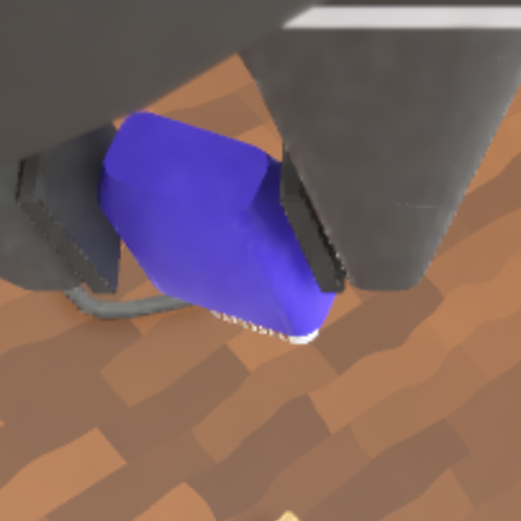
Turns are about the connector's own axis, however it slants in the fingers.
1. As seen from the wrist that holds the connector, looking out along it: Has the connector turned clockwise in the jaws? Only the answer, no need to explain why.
yes

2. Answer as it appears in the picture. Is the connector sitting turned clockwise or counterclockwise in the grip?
clockwise

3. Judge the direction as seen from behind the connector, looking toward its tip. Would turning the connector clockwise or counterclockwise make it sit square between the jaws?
counterclockwise
